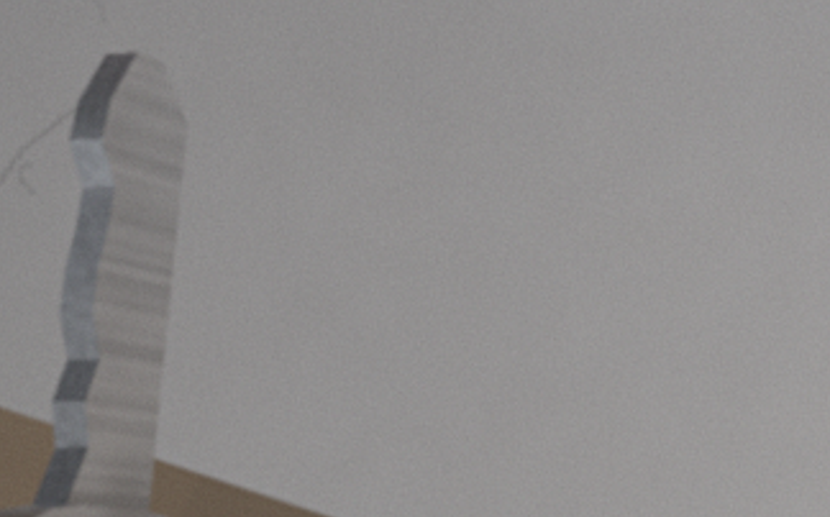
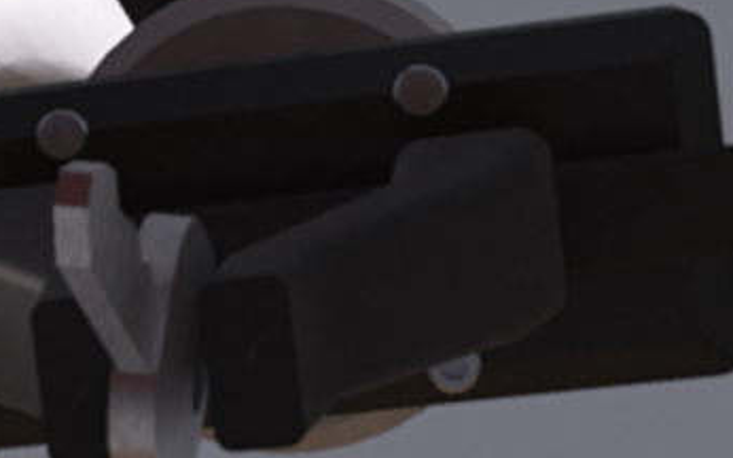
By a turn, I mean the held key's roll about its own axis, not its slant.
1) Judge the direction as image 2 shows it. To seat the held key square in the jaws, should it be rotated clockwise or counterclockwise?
counterclockwise
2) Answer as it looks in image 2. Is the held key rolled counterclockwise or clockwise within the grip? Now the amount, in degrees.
12° clockwise
